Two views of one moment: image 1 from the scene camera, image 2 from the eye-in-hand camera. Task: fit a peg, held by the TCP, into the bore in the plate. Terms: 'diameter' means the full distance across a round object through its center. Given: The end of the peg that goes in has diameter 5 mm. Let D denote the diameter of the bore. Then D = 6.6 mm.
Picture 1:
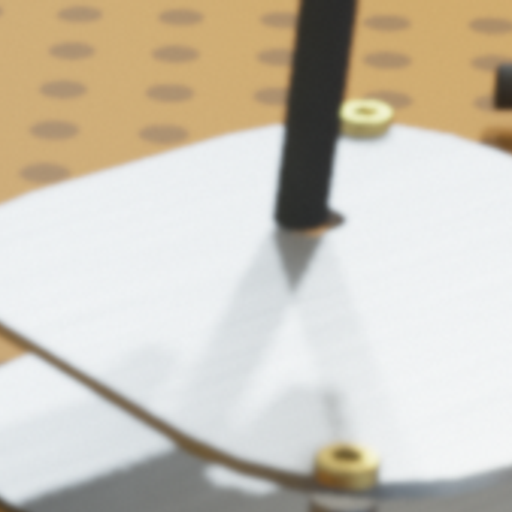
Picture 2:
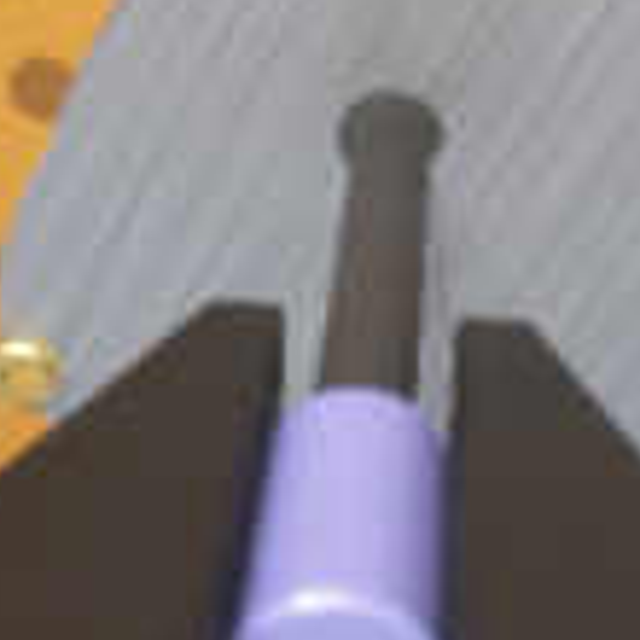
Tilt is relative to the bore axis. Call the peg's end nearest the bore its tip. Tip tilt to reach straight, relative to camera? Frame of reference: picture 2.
6° toward the camera.
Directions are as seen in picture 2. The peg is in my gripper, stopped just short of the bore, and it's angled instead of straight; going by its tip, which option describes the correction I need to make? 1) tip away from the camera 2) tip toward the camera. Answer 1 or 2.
2
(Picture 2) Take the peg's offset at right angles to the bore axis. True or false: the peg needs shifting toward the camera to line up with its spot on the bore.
True
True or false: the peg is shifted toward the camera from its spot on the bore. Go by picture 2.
False
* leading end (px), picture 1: (298,224)
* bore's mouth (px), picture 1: (309,218)
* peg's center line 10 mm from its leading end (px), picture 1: (314,112)
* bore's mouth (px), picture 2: (390,138)
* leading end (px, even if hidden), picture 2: (389,175)
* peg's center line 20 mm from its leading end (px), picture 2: (373,319)
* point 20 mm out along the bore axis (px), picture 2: (372,312)
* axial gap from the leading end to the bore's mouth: 0.0 cm
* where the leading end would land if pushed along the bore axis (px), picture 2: (389,172)
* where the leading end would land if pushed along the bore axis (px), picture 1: (298,228)
